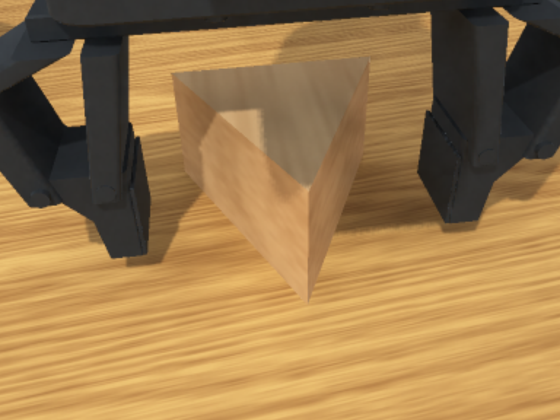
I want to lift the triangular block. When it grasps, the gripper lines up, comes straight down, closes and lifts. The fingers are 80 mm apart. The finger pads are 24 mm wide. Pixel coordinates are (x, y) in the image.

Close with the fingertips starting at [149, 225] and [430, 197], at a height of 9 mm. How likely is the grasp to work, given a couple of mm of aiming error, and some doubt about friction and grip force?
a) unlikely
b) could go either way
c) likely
c
